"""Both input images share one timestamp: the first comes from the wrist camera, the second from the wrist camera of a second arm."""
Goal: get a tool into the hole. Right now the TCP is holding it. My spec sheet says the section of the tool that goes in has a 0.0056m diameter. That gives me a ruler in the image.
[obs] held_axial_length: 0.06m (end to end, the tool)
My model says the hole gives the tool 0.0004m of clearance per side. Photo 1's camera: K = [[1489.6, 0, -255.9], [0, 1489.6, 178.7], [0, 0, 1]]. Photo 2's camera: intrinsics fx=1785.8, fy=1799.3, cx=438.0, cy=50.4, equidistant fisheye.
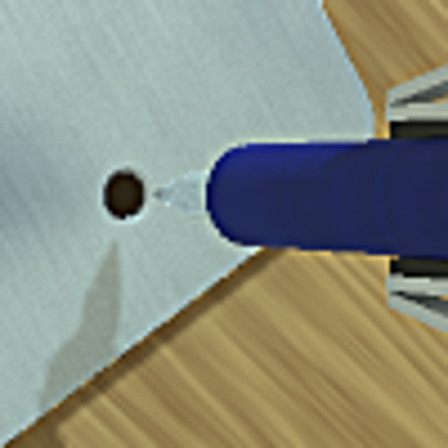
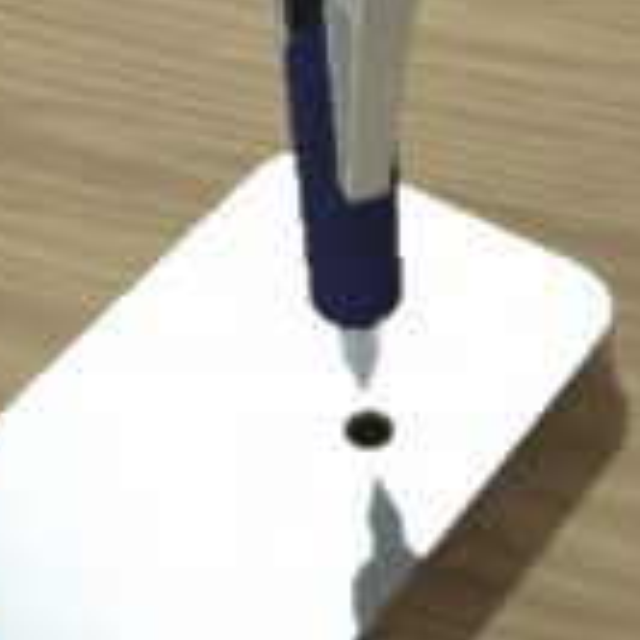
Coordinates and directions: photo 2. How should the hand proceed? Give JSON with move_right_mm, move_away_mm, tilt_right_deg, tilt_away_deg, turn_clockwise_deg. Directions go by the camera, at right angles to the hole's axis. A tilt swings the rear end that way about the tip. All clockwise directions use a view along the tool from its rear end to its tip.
{"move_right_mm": 0.2, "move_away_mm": -0.2, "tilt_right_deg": -1, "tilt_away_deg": 0, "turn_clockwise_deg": 0}
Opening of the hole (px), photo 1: [127, 195]
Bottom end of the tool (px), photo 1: [156, 193]
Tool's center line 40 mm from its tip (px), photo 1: [370, 197]
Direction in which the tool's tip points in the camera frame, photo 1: [-0.31, 0.00, 0.95]
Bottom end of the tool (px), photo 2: [364, 394]
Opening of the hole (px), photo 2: [369, 428]
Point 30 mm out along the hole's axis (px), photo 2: [355, 276]
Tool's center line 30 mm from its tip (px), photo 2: [351, 234]
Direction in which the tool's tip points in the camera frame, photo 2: [0.02, 0.77, 0.63]
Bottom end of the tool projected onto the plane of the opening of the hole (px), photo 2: [367, 427]
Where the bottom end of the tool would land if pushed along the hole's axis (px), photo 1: [126, 193]

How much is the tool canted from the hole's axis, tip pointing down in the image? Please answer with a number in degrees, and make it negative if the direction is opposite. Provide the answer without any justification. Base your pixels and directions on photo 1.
0
